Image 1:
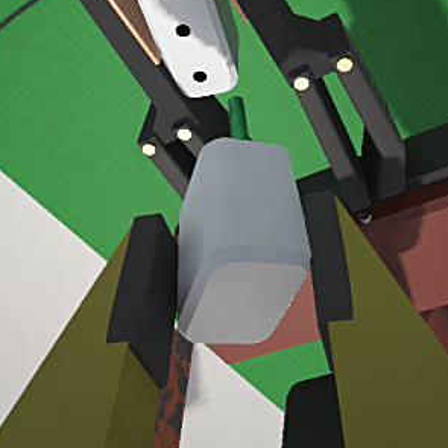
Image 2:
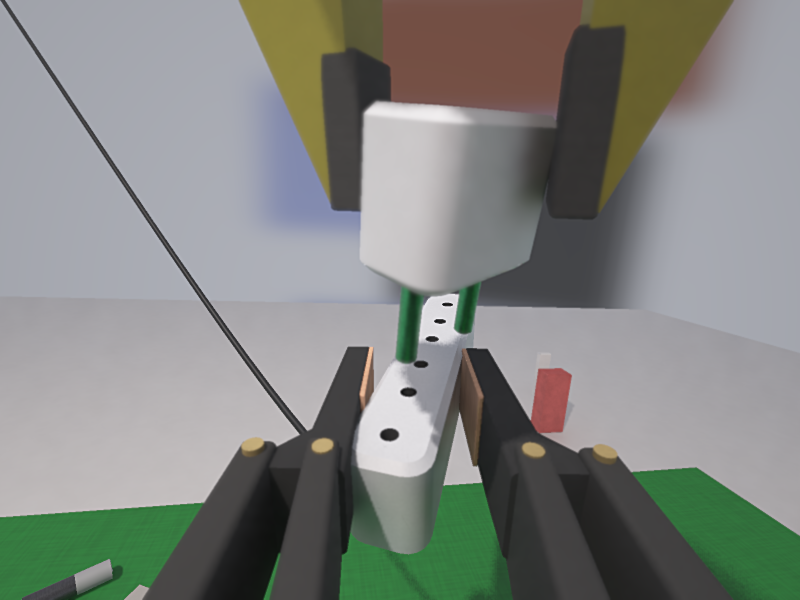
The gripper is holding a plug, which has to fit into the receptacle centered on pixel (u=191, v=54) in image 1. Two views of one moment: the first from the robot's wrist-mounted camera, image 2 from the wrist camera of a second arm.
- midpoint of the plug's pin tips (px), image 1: [226, 125]
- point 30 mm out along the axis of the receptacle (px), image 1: [179, 119]
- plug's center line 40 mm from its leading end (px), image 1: [240, 271]
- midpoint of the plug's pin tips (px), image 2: [436, 343]
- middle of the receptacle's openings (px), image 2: [399, 411]
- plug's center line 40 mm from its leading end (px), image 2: [463, 150]
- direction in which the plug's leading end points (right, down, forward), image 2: [-0.07, 0.89, 0.46]
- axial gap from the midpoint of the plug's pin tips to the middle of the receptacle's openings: 26.6 mm
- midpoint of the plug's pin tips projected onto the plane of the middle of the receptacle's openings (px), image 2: [433, 439]
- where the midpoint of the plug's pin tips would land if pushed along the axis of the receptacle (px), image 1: [230, 67]

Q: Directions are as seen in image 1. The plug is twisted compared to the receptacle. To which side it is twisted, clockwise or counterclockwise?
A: Clockwise

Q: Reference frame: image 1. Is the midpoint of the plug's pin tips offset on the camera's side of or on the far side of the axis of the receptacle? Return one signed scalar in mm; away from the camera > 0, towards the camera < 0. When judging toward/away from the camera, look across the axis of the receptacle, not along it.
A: 3.5

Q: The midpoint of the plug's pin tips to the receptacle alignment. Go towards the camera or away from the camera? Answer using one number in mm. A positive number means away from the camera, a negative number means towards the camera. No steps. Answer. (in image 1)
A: -3.5

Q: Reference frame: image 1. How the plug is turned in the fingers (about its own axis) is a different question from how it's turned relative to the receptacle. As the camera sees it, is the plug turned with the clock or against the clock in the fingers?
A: with

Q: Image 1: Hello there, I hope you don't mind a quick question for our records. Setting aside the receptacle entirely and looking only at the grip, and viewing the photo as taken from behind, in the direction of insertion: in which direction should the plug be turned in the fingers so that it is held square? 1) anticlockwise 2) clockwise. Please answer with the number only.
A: 1

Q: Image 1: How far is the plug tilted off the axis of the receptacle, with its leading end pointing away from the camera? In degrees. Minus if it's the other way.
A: -1

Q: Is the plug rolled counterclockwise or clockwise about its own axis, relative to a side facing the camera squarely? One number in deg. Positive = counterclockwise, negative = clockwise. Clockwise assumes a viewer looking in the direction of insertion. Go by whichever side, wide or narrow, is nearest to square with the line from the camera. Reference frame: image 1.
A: -19

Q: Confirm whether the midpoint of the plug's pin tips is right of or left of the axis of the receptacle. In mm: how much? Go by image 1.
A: right, 13.2 mm

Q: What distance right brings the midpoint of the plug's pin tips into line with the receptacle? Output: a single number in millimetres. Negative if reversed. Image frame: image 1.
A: -13.2
